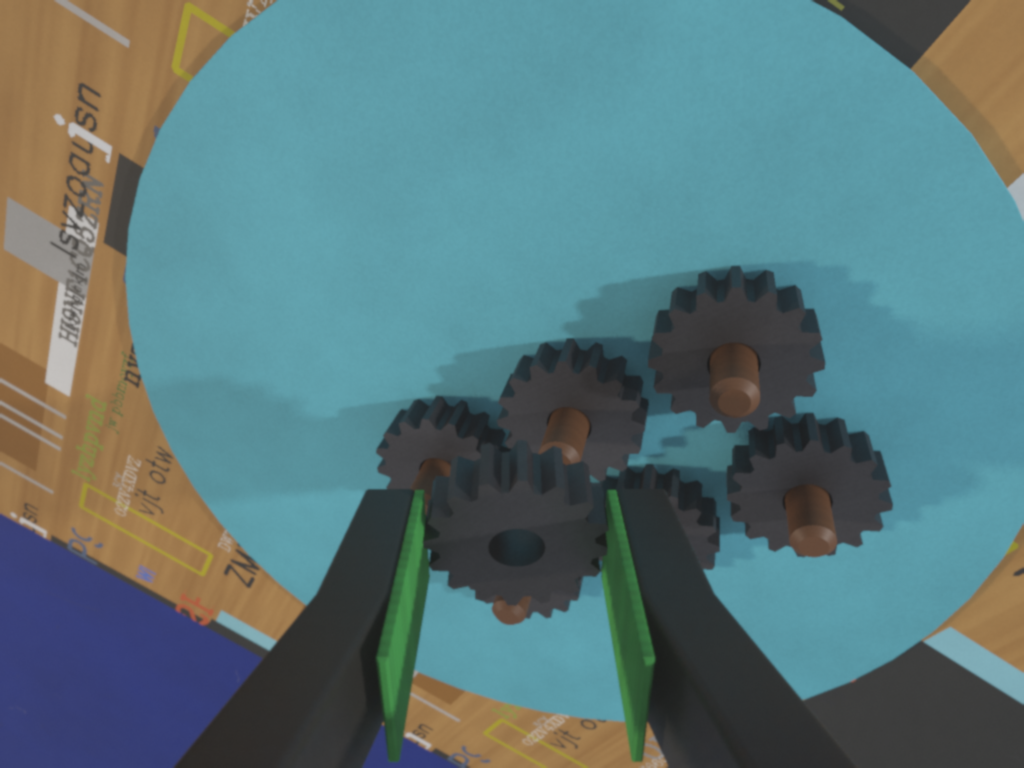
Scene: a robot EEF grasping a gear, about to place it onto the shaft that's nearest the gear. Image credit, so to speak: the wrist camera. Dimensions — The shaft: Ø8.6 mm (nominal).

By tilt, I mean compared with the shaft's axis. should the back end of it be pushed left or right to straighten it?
left
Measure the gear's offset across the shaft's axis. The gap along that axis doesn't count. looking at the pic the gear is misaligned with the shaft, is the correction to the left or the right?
to the right
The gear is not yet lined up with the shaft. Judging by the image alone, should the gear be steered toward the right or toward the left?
Toward the right
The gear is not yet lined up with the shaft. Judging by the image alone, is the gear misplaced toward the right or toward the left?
Toward the left
